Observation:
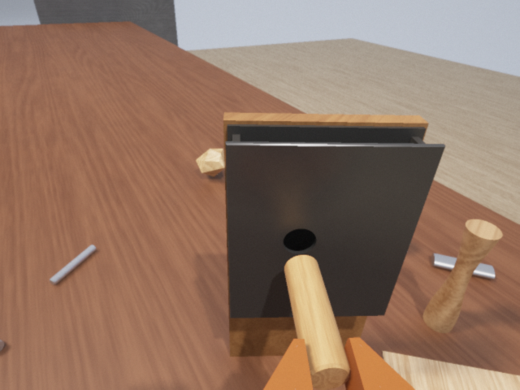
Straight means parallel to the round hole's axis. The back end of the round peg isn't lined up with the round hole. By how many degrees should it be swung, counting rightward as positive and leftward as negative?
-2°
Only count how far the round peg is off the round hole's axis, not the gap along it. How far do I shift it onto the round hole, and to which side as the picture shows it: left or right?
1.6 mm to the right
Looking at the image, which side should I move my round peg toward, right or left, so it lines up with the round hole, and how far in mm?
Right, 1.6 mm
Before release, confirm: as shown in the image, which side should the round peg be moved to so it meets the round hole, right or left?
Right
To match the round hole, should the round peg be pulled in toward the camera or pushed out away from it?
Pulled in
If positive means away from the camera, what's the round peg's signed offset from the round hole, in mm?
+5.3 mm
